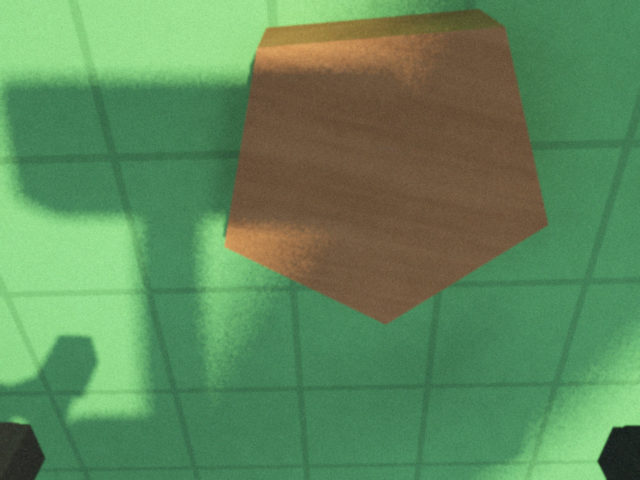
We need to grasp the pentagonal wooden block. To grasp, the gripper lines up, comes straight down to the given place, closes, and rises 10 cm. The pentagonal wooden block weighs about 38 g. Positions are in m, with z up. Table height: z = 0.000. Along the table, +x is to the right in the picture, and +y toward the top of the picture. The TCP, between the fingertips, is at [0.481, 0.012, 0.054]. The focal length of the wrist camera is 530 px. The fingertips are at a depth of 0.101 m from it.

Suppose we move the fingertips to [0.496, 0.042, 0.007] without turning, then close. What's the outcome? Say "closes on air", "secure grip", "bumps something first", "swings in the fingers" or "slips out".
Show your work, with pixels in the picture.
Open fingertips: [160, 186] and [617, 188]
Their height above the table: 0.007 m
Way in: clear.
The fingers overlap it by 0.012 m from their tips.
Width at the pads: 0.069 m
Once gripped, the pads press on it about 5° from head-on.
Weight: about 38 g
Center of mass: [379, 170], 0.006 m horizontally from the middle of where it's gripped
The pads can hold that.
Answer: secure grip

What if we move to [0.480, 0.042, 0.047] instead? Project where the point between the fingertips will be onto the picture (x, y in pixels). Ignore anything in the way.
[319, 296]

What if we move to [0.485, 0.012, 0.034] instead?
[340, 363]

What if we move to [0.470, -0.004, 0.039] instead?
[275, 428]

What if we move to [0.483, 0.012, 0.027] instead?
[329, 341]

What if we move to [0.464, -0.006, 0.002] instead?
[263, 326]
